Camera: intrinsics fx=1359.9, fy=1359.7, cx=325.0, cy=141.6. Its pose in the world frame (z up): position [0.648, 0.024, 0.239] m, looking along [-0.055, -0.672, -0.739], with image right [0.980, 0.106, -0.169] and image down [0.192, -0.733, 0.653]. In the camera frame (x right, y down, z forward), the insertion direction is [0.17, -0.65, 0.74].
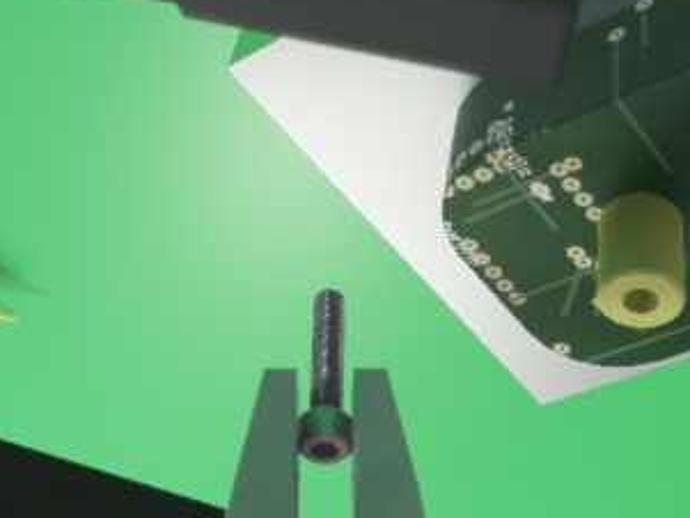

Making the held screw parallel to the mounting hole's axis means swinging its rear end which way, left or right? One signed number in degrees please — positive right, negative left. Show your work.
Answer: Tip at [329, 298]
10 mm back along its center line: [326, 385]
If it were straight, that would be at [310, 382]
The difference has a component of 16.3 px right
At about 11.36 px/mm, that's 16.3 / 11.36 = 1.4 mm
Its rear end leans asin(1.4 / 10) = 8° that way, so its tip points left
Answer: -8
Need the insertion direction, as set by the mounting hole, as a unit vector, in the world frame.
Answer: [0.00, 0.00, -1.00]
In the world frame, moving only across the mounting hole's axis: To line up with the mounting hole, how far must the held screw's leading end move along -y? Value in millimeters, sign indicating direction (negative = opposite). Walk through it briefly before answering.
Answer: Move right ≈ 28.9 mm, along [0.99, 0.11, 0.00]
Move to the far side ≈ 3.1 mm, along [0.11, -0.99, 0.00]
y: 28.9 × 0.11 + 3.1 × -0.99 = 0.1 mm
Answer: -0.1
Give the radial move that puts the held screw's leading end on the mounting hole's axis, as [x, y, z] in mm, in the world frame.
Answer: [29.1, 0.1, 0.0]
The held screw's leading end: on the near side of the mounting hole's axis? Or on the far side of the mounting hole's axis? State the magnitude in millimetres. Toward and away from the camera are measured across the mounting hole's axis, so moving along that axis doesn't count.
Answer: 3.1 mm to the near side
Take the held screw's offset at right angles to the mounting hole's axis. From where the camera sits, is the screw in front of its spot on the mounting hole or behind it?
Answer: in front
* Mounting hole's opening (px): [640, 301]
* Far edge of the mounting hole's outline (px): [637, 313]
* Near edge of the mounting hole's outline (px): [643, 288]
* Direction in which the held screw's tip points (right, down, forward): [0.03, -0.67, 0.74]
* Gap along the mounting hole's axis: 7.3 mm
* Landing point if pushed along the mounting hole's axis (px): [342, 242]
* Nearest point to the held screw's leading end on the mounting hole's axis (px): [640, 360]
